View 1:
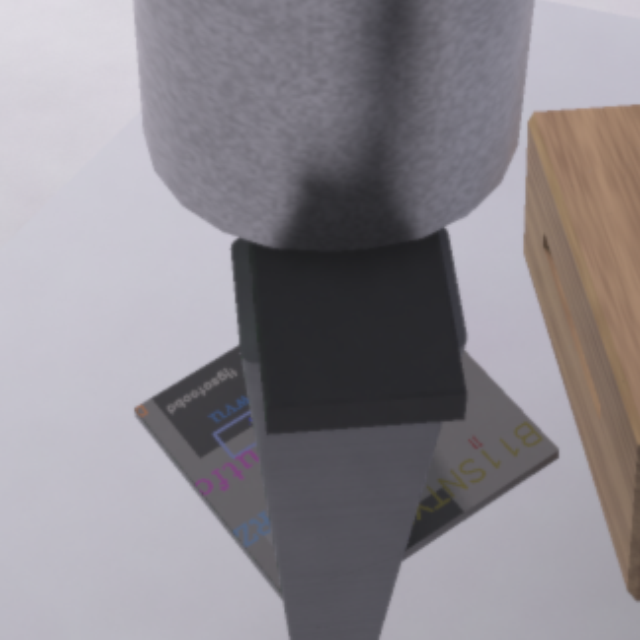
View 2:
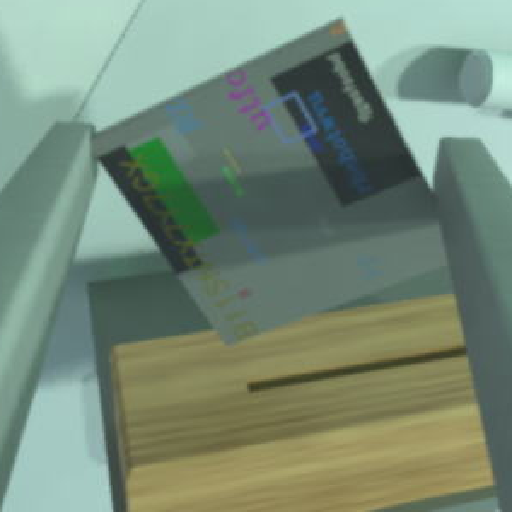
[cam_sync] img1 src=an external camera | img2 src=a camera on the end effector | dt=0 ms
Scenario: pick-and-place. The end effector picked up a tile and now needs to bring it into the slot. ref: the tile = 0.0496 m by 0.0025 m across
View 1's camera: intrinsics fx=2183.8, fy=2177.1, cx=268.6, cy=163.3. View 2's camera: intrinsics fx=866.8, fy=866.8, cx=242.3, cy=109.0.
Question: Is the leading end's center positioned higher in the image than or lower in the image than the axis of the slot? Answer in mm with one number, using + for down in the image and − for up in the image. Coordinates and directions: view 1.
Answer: 4.4
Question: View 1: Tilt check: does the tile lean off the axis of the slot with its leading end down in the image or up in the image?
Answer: Up
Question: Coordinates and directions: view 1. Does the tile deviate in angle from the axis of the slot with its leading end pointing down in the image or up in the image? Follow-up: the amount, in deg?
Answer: Up, 26°
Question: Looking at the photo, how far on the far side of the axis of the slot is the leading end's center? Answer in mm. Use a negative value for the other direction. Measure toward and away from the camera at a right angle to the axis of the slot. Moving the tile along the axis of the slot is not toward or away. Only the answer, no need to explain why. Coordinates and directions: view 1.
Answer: -5.9
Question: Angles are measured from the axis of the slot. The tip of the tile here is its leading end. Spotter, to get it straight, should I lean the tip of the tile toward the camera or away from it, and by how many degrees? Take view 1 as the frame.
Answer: Toward the camera, 15°
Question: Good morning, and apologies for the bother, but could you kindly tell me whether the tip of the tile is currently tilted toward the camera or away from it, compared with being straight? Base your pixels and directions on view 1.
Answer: Away
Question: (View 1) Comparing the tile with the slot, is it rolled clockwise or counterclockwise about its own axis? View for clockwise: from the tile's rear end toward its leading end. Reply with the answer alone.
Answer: Clockwise
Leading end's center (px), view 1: (466, 355)
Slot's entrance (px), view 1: (570, 321)
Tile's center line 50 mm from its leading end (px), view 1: (222, 508)
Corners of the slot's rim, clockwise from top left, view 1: (543, 231), (600, 405), (599, 422), (543, 246)
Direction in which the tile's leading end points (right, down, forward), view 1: [0.82, -0.47, 0.32]
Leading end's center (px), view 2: (341, 300)
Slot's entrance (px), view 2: (368, 365)
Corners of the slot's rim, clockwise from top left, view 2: (245, 379), (478, 340), (485, 352), (249, 392)
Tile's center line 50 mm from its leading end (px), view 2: (213, 88)
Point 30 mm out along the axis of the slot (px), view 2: (382, 251)
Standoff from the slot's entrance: 19.3 mm
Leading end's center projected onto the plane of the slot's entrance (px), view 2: (333, 371)
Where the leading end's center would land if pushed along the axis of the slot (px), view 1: (578, 346)
